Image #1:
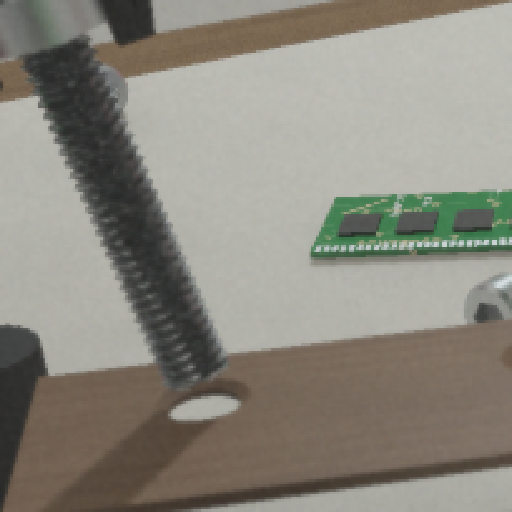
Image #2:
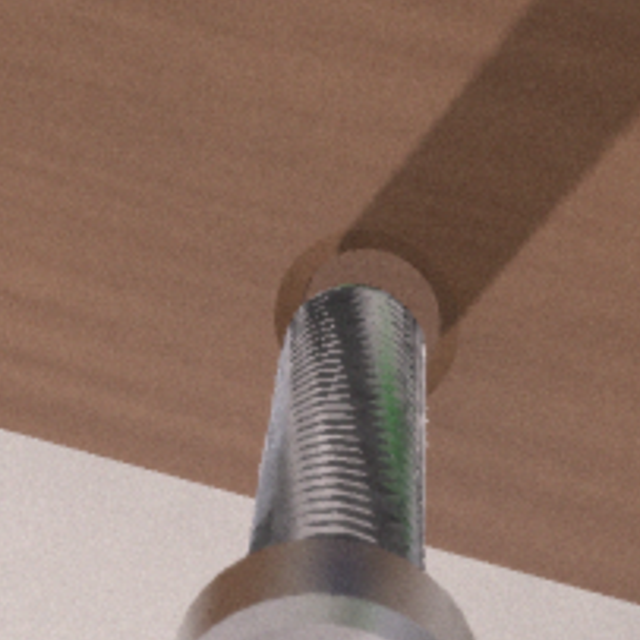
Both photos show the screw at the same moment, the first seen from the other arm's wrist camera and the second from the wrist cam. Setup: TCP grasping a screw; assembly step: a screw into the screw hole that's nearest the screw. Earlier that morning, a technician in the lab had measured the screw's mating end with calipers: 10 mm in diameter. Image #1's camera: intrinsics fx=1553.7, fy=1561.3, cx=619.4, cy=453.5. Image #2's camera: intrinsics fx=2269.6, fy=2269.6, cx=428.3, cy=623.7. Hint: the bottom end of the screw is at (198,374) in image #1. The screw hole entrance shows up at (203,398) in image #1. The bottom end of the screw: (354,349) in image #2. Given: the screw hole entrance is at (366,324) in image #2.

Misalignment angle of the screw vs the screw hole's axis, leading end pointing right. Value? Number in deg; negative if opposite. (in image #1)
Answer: 12
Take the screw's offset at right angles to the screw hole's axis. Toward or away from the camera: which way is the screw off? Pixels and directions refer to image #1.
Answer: Away from the camera
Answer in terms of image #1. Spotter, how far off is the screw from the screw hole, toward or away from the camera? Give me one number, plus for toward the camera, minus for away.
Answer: -1 mm
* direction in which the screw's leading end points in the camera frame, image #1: [0.26, 0.85, 0.46]
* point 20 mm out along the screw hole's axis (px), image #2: (291,400)
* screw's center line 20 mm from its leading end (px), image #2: (344,459)
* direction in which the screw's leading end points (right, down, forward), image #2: [0.00, -0.45, 0.90]
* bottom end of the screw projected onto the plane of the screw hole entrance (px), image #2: (365,337)
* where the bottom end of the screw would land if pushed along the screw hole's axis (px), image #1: (202,396)
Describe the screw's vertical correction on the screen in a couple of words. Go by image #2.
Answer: Move it up
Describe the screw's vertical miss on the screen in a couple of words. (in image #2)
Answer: Too far down
